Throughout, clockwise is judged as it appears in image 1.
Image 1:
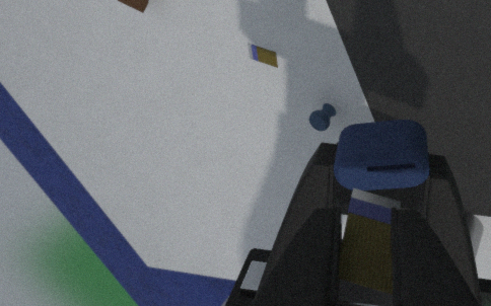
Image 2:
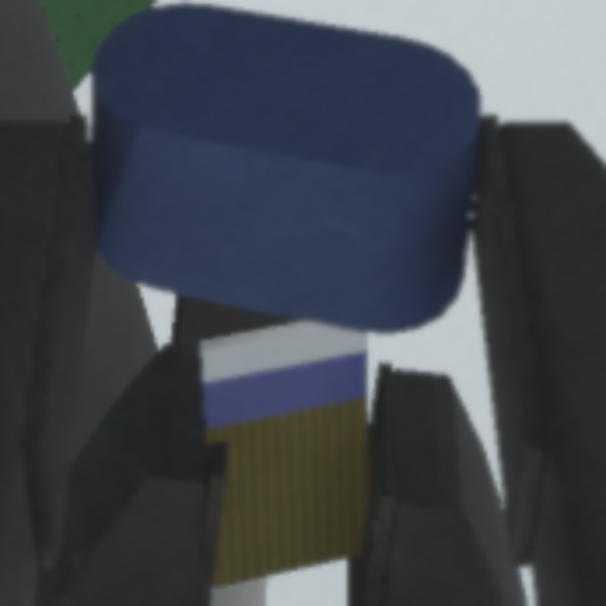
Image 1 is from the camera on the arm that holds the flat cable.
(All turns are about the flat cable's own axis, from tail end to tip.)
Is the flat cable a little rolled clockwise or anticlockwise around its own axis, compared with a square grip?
Clockwise
